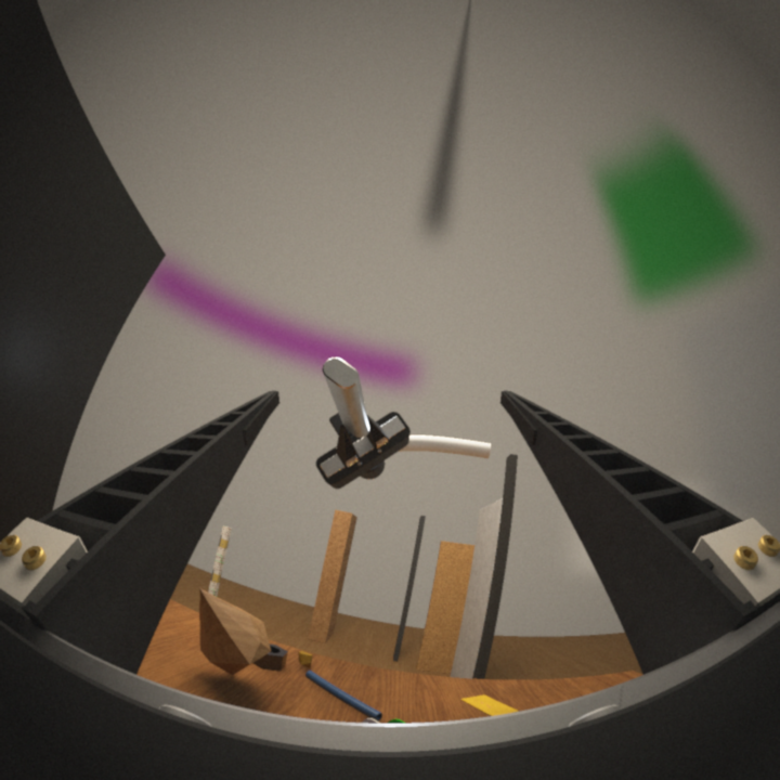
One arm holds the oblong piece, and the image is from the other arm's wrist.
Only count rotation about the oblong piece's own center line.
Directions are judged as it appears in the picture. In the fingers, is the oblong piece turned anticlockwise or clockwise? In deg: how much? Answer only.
Anticlockwise, 18 degrees
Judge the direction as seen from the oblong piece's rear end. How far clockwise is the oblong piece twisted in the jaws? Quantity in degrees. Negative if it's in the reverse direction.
18
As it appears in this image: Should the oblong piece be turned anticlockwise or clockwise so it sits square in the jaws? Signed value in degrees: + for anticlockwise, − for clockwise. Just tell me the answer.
-18
